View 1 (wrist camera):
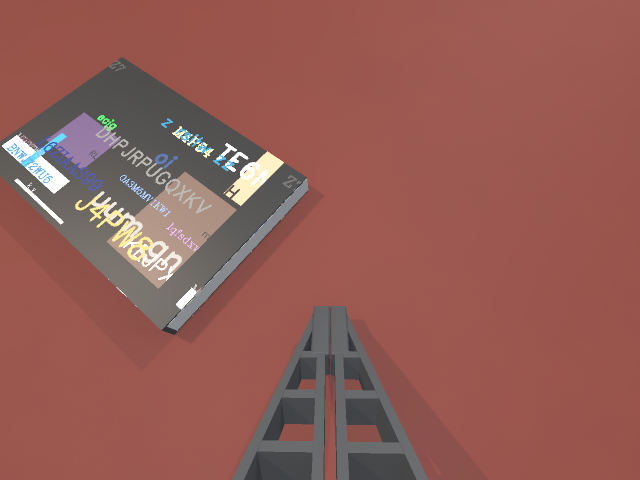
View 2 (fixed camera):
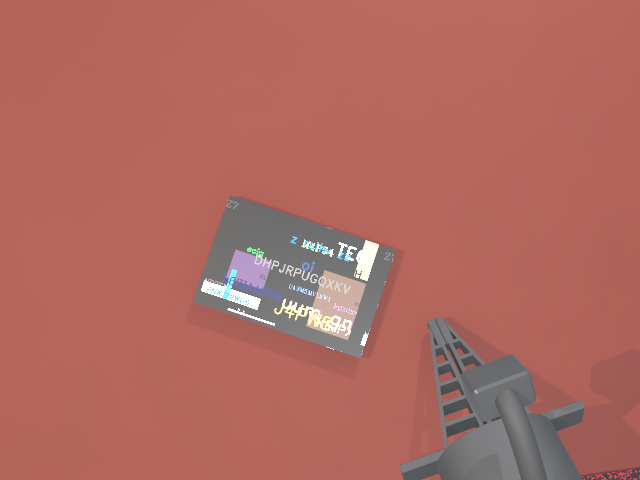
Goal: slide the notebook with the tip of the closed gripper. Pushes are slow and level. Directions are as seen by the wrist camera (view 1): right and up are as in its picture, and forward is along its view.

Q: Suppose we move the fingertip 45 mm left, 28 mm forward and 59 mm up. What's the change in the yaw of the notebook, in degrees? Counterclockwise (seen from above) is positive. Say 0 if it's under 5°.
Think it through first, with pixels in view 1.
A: The push goes from (329, 316) to (235, 180).
In view 1, it goes mostly up.
The center of mass is at (143, 173).
The push's line passes right of the center of mass.
Pushing up, right of the center of mass, turns it counterclockwise.
Answer: 12
